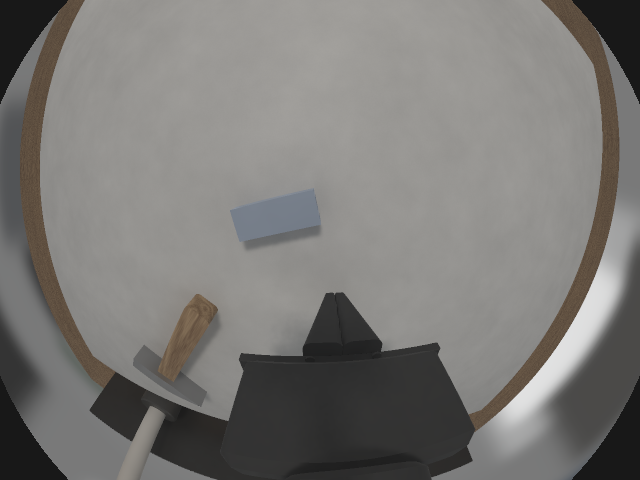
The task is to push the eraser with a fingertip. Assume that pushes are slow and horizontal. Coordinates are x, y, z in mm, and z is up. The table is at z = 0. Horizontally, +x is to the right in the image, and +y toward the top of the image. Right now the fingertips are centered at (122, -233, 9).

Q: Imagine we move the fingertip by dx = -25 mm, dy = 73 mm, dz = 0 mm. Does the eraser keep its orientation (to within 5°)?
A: No.
